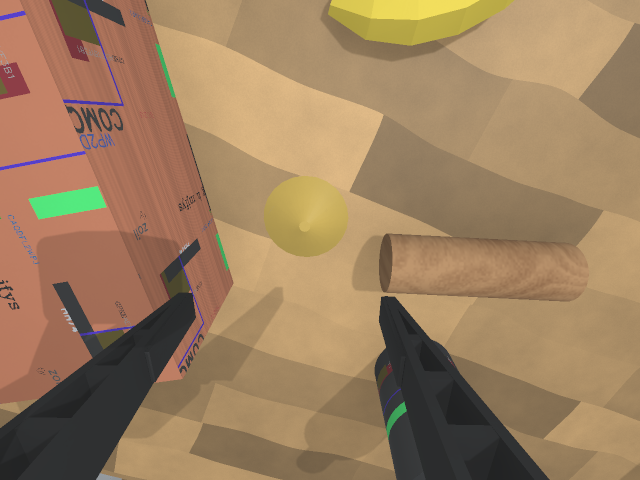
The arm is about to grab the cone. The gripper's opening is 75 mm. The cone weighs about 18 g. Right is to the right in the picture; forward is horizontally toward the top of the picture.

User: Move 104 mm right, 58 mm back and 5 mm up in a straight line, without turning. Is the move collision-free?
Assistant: Yes.
